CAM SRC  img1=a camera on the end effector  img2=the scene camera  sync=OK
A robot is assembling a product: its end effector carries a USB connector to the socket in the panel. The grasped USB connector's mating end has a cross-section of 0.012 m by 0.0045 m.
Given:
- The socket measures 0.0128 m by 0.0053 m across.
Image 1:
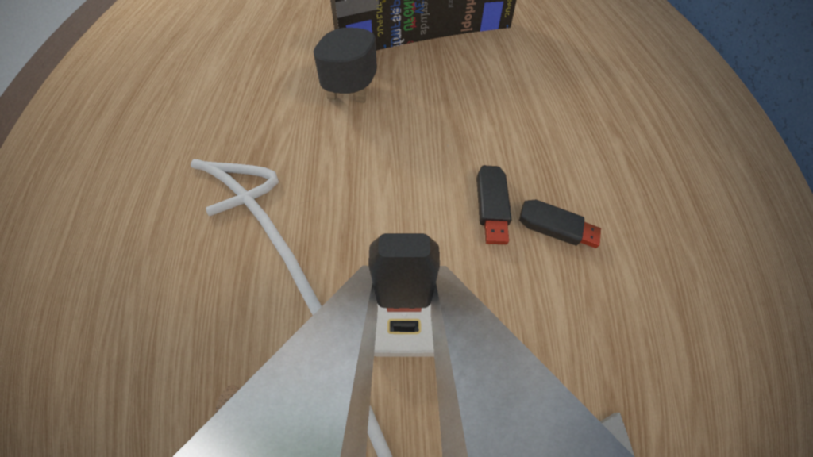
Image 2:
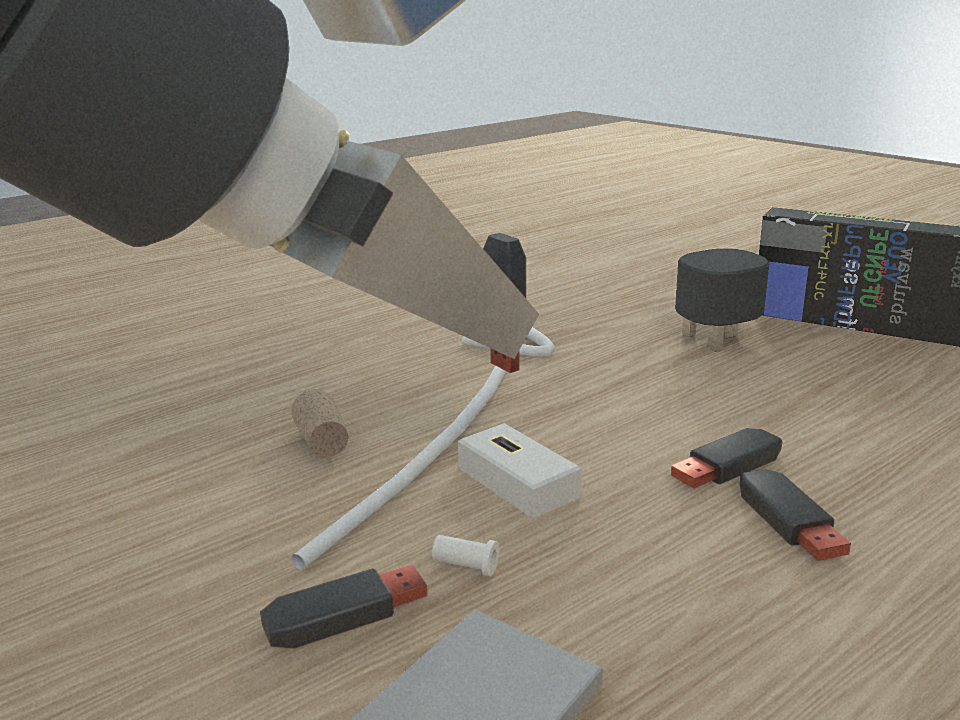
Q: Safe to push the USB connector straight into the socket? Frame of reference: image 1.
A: Yes. It's lined up and straight, so push it straight in.
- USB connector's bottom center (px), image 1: (404,306)
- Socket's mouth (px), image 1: (404,326)
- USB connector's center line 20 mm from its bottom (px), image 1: (404,287)
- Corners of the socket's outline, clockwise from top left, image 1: (389,320), (418,320), (419,332), (389,332)
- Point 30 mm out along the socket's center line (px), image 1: (404,307)
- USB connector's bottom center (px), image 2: (504,367)
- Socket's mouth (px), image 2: (506,444)
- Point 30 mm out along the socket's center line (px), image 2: (505,372)
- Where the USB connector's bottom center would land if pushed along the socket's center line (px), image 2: (505,444)
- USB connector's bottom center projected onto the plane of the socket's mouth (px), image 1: (404,326)

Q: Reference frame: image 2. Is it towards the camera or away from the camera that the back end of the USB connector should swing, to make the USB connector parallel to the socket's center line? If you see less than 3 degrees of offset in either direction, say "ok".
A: ok
